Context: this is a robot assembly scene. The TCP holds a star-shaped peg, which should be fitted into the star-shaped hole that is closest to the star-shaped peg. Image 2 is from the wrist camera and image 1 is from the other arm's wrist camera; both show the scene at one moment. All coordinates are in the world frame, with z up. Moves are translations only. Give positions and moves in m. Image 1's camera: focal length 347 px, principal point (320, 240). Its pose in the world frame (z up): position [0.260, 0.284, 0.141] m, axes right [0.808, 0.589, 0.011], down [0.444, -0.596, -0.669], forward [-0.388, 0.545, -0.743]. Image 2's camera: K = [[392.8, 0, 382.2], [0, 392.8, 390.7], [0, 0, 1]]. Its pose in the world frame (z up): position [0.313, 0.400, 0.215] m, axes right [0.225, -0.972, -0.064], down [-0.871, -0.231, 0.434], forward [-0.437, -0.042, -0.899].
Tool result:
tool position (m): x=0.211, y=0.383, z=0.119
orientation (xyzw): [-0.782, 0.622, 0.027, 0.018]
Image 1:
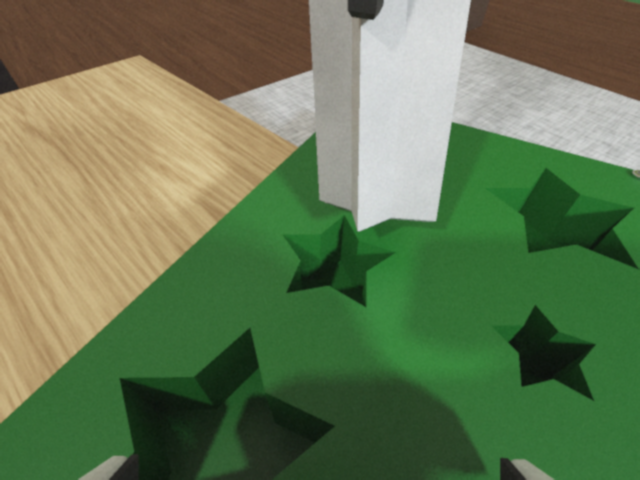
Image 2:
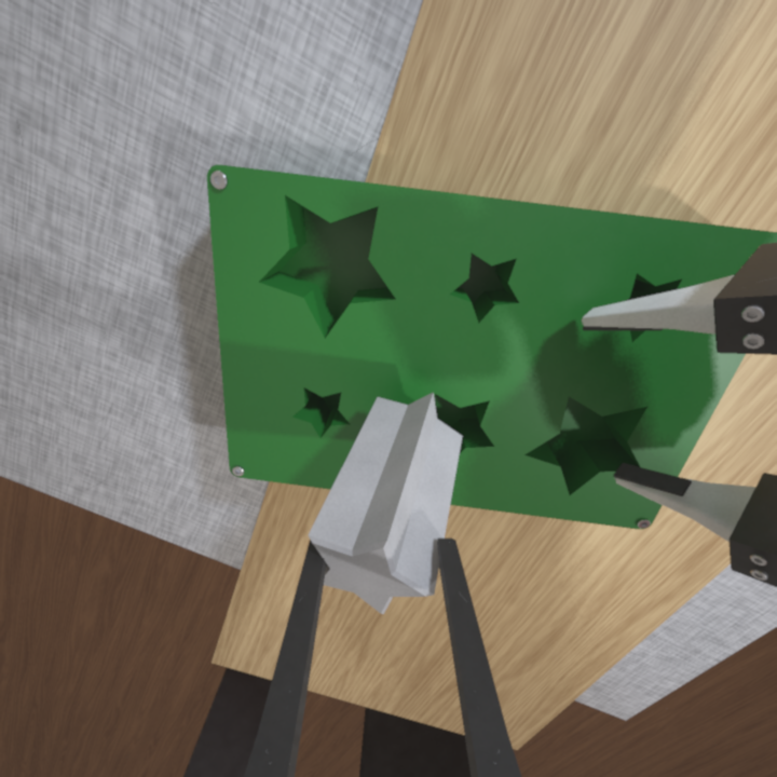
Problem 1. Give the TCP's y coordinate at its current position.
0.383 m
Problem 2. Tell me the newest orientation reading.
[-0.782, 0.622, 0.027, 0.018]
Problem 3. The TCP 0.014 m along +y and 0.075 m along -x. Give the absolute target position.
x=0.136, y=0.397, z=0.119
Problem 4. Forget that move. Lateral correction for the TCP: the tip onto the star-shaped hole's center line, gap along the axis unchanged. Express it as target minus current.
x=-0.004, y=-0.022, z=0.000
